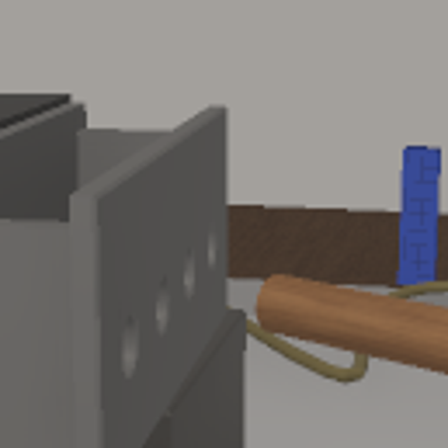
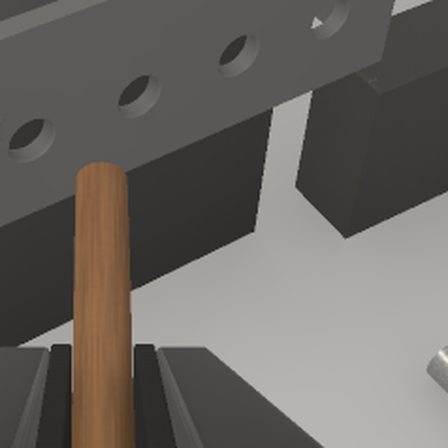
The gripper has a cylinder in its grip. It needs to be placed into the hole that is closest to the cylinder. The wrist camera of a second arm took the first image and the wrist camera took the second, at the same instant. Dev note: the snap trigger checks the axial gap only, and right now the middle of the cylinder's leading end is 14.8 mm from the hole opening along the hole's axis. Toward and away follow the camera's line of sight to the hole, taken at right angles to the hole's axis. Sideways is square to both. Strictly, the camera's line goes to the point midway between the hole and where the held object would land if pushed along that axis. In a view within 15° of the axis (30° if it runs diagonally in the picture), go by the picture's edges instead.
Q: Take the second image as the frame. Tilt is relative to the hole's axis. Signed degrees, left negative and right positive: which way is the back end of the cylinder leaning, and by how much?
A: -28°
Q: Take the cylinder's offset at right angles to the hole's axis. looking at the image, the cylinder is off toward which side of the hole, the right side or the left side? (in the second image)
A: the right side
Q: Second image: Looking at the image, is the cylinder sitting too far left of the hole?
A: No
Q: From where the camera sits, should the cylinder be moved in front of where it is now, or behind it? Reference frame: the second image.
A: behind
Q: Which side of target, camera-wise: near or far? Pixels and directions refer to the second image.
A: Near.
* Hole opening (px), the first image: x=130, y=345
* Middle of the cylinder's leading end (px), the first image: x=274, y=303
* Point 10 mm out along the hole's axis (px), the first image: x=226, y=350
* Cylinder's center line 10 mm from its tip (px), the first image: x=355, y=320
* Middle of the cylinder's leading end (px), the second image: x=101, y=180
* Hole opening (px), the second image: x=32, y=140
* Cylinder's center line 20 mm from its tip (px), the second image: x=102, y=318
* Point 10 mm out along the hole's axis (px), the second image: x=72, y=188
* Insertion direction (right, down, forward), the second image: [-0.52, -0.60, 0.60]
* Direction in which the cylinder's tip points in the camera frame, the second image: [0.00, -0.71, 0.71]
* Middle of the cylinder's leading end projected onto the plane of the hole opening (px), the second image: x=38, y=108
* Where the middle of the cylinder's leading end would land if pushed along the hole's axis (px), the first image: x=132, y=296
